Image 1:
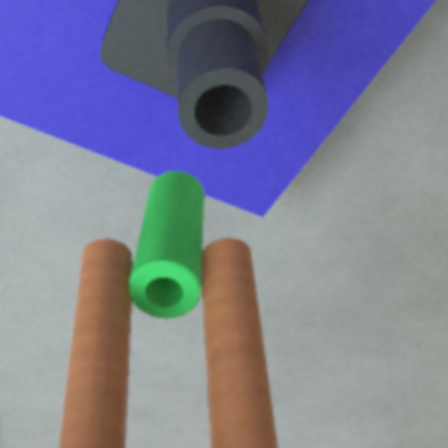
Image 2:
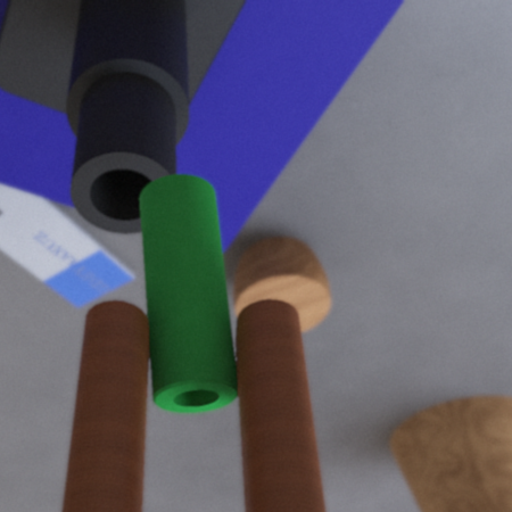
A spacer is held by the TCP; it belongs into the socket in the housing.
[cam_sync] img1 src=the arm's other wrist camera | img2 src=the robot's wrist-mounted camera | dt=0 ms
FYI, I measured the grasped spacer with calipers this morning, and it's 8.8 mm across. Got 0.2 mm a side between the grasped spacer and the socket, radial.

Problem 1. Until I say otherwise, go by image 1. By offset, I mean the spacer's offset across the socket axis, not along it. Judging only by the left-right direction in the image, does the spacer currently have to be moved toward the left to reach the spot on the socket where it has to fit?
No
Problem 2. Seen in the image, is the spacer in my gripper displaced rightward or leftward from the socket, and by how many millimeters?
Leftward, 8 mm
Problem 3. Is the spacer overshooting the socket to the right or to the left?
left
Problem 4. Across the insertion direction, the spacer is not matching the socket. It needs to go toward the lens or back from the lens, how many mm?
Toward the lens, 8 mm.
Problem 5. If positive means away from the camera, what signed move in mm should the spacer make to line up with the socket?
-8 mm
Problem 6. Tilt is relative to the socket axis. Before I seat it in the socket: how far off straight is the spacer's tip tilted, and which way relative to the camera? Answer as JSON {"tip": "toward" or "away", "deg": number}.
{"tip": "away", "deg": 11.6}
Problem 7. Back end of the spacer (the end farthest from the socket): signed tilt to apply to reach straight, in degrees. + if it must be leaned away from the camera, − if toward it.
11.6°
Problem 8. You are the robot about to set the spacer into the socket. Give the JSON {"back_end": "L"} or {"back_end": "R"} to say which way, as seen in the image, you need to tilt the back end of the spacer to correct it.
{"back_end": "R"}
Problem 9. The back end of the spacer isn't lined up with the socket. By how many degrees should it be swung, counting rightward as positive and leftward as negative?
+2.6°
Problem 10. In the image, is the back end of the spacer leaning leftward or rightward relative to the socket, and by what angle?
Leftward, 2.6°
